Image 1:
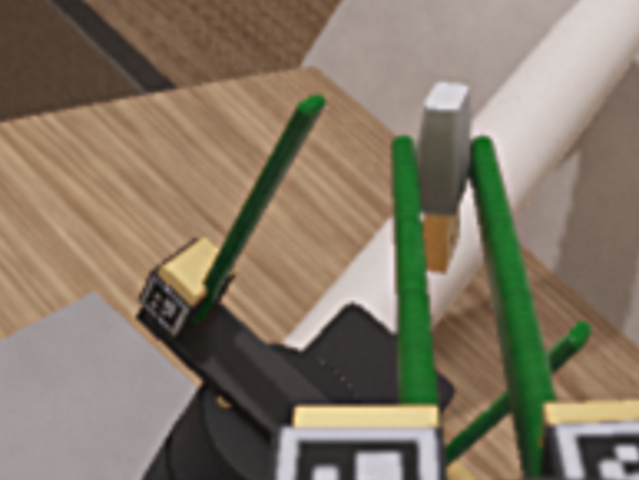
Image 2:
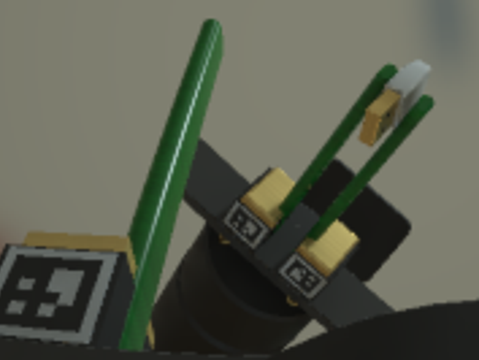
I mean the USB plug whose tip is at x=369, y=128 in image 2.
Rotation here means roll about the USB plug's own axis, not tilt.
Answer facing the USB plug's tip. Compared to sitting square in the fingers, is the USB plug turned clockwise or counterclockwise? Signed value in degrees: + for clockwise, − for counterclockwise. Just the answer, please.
-15.8
